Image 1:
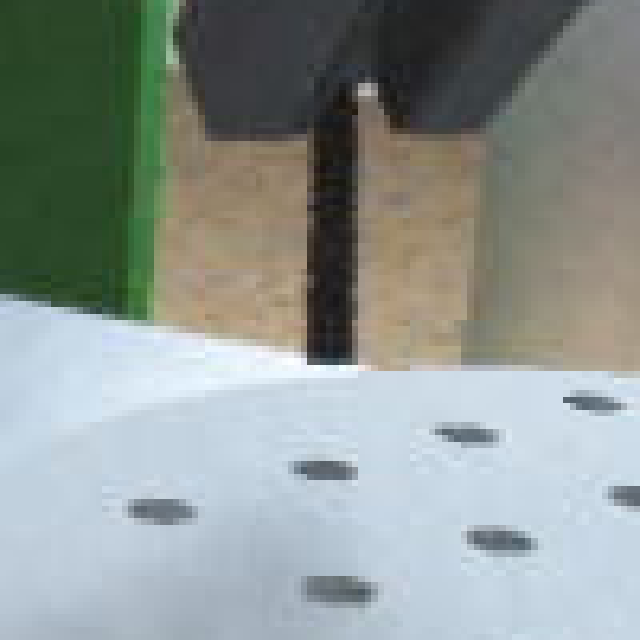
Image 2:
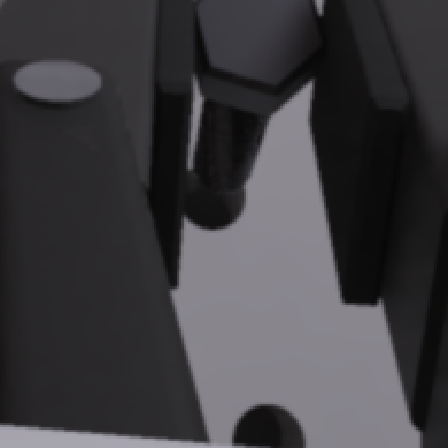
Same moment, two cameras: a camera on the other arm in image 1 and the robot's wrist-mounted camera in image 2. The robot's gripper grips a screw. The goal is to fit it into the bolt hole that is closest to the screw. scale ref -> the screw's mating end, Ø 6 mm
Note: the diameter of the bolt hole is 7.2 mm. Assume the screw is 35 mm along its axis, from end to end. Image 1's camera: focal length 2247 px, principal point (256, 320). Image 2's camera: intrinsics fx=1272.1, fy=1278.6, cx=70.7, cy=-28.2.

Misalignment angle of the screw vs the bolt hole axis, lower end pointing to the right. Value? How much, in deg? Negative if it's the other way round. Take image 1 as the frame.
4
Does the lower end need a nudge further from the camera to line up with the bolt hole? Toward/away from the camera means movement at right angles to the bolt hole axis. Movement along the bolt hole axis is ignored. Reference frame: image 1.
no
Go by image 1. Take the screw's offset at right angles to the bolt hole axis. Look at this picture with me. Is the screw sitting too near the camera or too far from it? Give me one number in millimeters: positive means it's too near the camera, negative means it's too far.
-1.2 mm
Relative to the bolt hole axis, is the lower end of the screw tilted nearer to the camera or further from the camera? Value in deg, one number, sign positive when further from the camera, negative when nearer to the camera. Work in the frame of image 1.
-6
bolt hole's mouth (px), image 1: (324, 470)
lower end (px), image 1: (329, 361)
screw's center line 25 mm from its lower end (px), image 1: (335, 127)
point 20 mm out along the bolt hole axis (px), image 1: (340, 290)
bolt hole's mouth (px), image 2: (211, 195)
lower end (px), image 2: (221, 165)
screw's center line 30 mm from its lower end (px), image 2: (252, 49)
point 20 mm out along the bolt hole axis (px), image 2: (224, 163)
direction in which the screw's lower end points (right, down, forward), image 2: [0.03, 0.43, 0.90]
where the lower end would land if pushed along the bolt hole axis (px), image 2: (214, 183)
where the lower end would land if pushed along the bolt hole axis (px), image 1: (320, 466)
